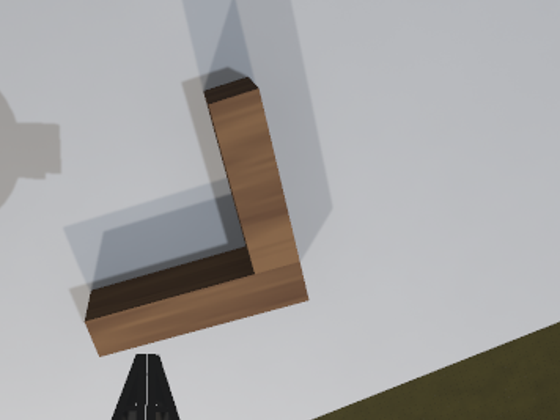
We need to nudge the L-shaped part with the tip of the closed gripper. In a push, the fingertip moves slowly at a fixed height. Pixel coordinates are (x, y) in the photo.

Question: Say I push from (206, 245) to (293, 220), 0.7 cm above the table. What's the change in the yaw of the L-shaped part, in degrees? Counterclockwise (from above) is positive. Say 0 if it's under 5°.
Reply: 0
